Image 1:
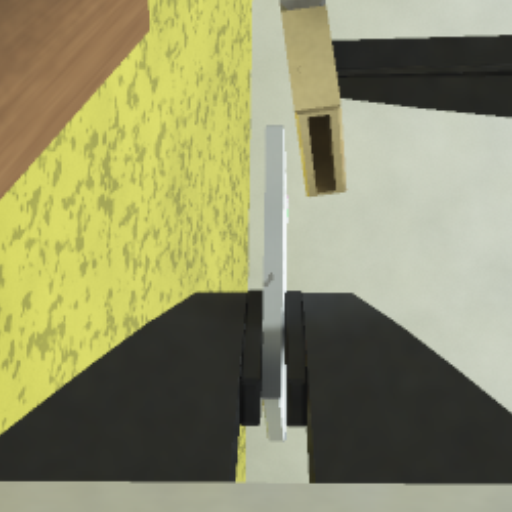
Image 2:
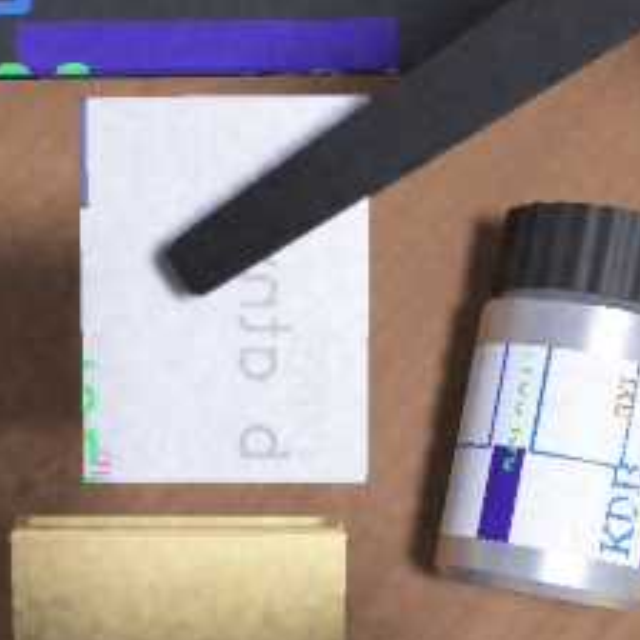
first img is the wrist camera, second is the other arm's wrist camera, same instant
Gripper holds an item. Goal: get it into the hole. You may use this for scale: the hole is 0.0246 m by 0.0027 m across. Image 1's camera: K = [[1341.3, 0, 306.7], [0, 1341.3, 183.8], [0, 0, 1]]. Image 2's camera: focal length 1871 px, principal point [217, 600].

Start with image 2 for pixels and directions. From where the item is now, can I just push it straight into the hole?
No. Swing the item's rear end 7 degrees toward the viewer, pivoting on its leading end. Turn it 3 degrees anticlockwise, as seen from its rear end. Move the item 3.9 mm to the left and 5.8 mm toward the viewer. Then push it straight in.
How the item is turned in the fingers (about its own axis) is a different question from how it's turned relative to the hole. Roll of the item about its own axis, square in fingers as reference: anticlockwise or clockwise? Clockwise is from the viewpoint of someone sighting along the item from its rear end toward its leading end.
anticlockwise
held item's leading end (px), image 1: [277, 164]
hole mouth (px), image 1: [322, 156]
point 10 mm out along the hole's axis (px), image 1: [333, 230]
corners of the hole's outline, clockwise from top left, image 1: [307, 117], [330, 114], [336, 190], [316, 193]
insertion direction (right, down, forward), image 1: [-0.12, -0.92, 0.37]
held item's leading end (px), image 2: [225, 482]
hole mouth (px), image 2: [178, 521]
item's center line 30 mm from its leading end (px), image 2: [224, 121]
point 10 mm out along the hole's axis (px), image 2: [178, 403]
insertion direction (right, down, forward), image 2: [0.00, 0.95, 0.31]
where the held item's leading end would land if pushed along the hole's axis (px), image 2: [225, 503]
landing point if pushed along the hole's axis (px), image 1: [275, 150]
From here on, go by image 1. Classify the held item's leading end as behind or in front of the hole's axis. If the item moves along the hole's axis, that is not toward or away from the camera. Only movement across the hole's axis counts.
in front
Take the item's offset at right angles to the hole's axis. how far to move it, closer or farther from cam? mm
farther, 4.0 mm
